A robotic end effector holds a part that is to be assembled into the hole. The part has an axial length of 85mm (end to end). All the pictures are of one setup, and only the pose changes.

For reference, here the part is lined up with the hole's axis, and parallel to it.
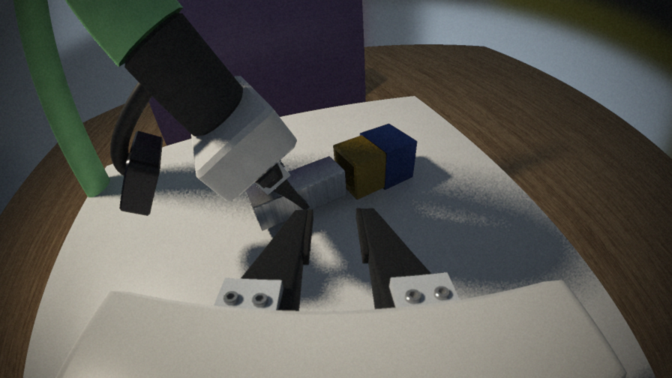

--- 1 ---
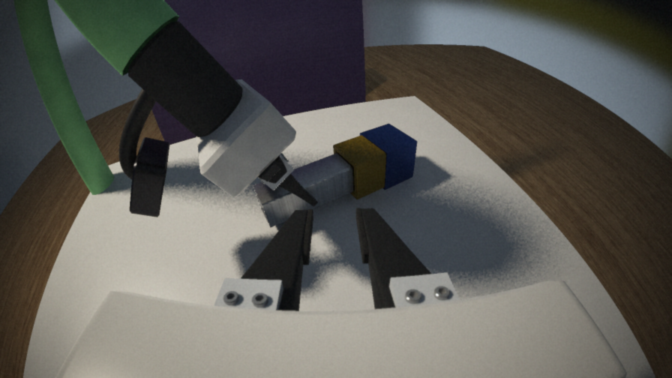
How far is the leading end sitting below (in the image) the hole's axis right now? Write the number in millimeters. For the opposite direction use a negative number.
0
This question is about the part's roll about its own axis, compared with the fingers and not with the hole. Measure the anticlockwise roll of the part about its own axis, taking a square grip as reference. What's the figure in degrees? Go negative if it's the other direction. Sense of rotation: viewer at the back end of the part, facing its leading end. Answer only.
-3.9
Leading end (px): (344, 172)

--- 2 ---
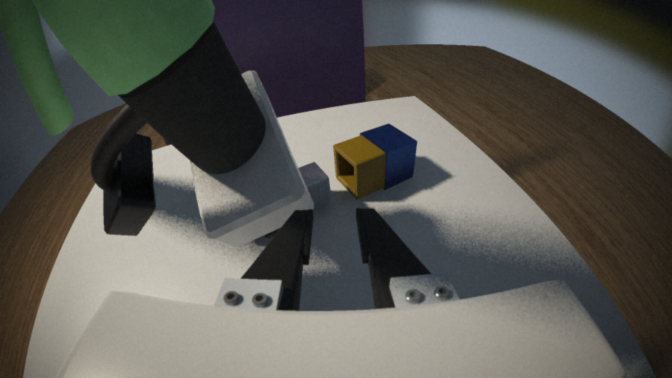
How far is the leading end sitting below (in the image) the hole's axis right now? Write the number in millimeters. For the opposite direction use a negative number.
0
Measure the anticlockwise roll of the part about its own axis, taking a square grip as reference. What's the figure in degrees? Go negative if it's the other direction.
+24.6
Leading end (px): (322, 181)

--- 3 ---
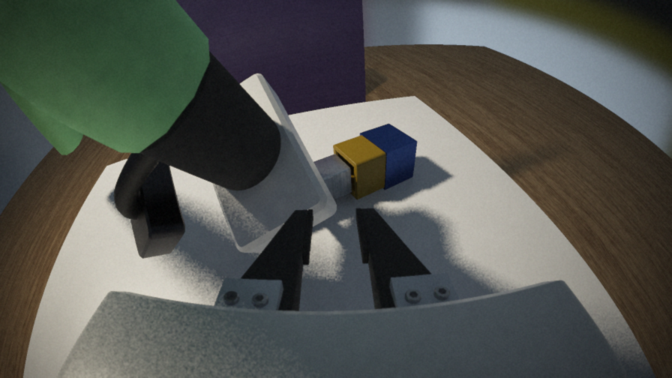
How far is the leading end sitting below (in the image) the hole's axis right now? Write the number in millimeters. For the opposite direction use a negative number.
0
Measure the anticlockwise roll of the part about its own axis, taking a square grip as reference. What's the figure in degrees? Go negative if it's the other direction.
+28.8
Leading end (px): (343, 173)
